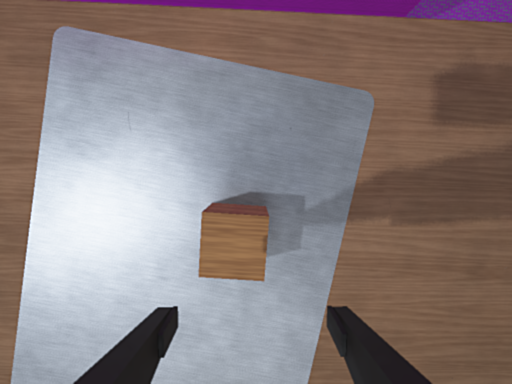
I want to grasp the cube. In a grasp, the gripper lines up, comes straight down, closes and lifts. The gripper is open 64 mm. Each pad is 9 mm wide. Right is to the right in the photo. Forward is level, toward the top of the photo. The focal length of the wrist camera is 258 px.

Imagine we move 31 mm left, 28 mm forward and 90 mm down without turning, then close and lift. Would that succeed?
No.

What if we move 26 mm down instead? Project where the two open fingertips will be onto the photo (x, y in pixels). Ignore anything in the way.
(192, 288) and (312, 287)

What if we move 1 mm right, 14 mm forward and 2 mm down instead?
(181, 283) and (327, 282)

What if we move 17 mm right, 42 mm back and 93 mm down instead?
(234, 299) and (313, 299)
